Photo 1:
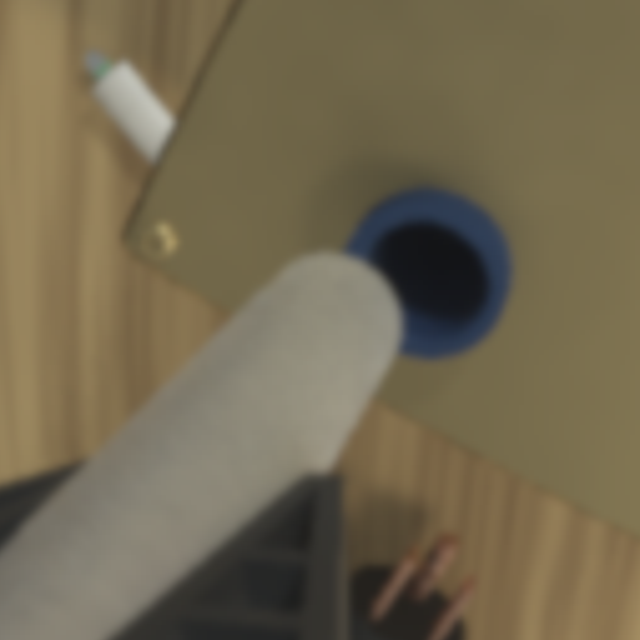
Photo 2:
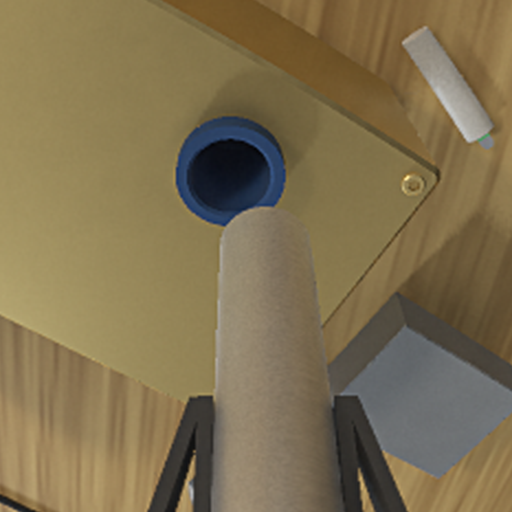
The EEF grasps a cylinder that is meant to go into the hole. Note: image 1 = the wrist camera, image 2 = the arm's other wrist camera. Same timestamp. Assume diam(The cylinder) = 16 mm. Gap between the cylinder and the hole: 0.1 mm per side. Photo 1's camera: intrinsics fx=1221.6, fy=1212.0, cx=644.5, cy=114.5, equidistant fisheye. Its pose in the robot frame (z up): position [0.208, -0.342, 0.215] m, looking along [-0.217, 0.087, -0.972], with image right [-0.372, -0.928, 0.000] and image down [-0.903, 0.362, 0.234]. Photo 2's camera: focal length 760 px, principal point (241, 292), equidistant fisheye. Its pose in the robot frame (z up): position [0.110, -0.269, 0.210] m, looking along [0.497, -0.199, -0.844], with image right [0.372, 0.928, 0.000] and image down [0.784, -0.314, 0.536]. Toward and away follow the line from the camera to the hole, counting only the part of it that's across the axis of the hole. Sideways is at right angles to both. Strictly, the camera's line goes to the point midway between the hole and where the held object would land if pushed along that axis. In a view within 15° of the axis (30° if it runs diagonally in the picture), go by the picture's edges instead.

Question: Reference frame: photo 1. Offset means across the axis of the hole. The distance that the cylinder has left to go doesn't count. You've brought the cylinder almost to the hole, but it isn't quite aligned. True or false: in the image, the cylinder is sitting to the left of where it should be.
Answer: True

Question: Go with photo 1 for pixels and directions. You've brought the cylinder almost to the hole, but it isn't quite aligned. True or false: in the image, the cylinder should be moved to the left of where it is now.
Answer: False

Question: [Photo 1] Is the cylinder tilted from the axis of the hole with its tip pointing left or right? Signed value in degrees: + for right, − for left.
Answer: 2.4

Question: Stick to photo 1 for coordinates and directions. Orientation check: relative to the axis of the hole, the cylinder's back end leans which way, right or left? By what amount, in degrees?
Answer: Left, 2.4°

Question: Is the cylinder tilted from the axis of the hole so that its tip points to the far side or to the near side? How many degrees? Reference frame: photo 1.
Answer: Far side, 4.1°

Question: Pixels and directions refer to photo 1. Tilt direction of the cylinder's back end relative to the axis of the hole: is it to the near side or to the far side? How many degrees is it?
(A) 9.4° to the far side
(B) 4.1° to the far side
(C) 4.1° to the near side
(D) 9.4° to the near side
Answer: C

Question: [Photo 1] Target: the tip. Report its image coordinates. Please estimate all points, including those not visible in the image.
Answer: (333, 319)

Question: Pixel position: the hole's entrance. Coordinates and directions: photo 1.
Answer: (422, 282)

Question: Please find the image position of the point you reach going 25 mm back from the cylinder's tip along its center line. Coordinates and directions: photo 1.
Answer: (270, 401)

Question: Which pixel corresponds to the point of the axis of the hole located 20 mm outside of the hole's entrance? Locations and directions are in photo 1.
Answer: (393, 345)

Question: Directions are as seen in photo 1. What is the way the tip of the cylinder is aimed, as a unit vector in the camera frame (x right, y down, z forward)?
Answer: [0.00, -0.15, 0.99]

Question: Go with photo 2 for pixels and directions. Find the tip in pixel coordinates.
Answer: (265, 243)

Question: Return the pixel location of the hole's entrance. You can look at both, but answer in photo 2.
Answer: (230, 177)

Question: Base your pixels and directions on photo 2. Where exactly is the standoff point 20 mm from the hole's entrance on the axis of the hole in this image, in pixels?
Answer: (229, 223)

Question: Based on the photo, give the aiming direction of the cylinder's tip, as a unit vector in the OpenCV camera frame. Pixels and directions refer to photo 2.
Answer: [0.00, -0.60, 0.80]

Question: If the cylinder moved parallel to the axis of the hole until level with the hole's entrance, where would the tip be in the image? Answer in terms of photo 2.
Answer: (262, 193)

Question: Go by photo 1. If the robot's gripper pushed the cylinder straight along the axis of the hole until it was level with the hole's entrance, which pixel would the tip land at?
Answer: (372, 256)

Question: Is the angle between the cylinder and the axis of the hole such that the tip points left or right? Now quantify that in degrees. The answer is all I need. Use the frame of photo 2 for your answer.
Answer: 0.0°
